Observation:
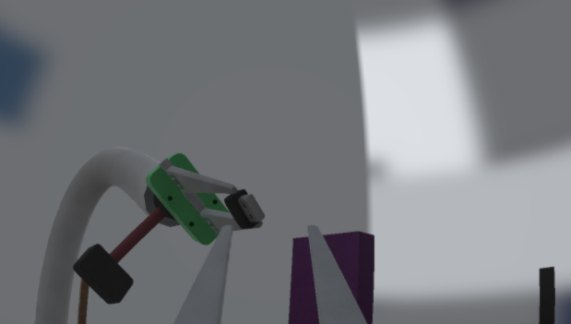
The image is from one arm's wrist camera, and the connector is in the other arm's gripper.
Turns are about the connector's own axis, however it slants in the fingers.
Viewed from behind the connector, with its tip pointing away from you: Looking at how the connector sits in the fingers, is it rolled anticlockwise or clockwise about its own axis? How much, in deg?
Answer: 9° anticlockwise

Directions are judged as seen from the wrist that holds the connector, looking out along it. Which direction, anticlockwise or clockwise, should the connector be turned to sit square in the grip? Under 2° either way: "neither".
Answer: Clockwise
